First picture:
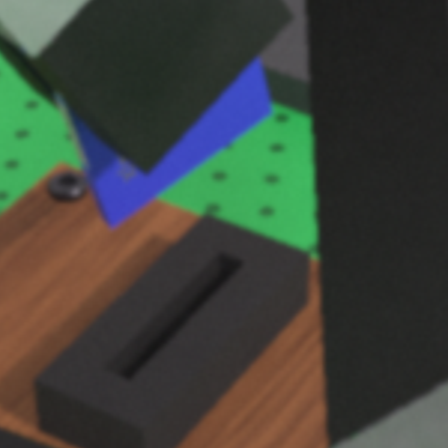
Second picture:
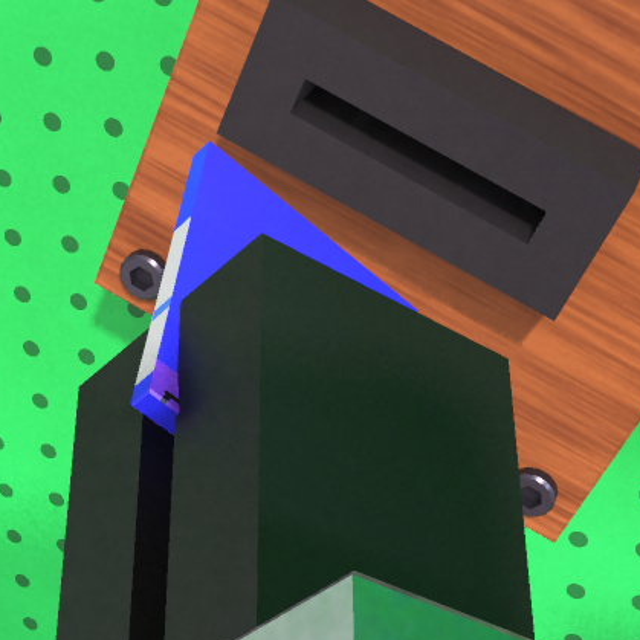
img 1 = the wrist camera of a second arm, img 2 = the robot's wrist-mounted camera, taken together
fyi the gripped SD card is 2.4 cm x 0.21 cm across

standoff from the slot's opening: 19.9 mm
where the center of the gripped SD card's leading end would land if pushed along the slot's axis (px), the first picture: (192,295)
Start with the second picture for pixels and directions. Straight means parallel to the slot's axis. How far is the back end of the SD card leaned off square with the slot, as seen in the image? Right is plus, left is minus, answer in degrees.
15°
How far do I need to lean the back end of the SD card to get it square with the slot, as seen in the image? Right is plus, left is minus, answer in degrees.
-15°
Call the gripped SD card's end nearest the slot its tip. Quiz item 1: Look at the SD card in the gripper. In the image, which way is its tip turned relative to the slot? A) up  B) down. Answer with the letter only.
A
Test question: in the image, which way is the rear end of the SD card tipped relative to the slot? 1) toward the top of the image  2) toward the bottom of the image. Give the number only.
2
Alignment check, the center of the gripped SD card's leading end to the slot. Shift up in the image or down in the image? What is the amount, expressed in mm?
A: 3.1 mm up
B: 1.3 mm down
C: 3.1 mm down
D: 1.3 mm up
B
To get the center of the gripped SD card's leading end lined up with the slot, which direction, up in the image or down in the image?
down
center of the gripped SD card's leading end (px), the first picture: (188,166)
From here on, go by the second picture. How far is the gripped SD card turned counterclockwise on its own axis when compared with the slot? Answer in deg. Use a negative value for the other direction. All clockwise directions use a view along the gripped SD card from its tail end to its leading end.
-22
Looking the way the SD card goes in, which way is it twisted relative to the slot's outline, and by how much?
Clockwise, 22°
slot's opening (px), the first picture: (176,313)
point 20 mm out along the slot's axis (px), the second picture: (349,255)
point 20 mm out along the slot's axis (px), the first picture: (171,183)
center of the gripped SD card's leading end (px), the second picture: (309,234)
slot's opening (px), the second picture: (416,161)
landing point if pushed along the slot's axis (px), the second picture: (380,143)
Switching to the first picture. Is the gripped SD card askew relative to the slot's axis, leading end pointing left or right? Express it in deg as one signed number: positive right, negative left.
10
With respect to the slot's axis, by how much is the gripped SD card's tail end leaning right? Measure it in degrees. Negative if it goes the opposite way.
-10
